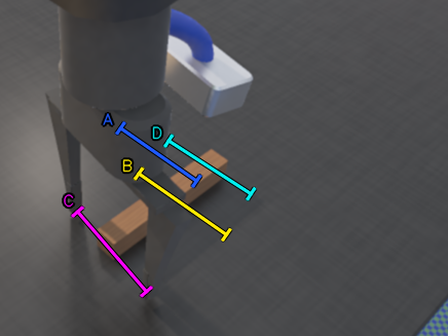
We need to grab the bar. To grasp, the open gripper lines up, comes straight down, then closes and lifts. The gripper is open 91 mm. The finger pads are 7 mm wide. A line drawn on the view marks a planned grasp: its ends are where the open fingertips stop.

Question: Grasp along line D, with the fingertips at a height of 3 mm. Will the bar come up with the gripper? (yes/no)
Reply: yes
